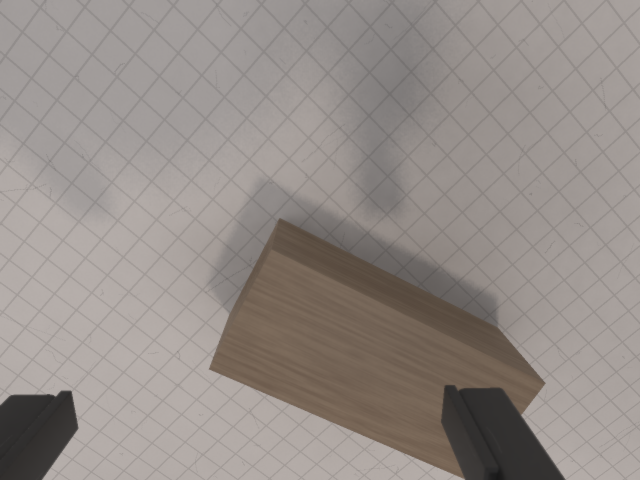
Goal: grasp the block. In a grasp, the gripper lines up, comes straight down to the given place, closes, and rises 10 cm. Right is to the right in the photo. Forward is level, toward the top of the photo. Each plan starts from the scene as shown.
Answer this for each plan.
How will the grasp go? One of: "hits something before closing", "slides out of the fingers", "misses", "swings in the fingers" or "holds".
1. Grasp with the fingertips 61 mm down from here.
hits something before closing
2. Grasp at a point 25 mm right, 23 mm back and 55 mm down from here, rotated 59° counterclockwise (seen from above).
holds
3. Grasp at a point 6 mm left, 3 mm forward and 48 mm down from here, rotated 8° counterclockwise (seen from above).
hits something before closing
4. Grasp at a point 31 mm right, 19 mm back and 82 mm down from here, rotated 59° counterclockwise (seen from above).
hits something before closing
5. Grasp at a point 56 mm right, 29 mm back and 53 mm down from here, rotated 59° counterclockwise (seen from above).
holds
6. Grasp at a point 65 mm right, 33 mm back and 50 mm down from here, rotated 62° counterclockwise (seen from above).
holds
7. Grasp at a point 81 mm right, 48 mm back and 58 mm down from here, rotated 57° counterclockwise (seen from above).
misses
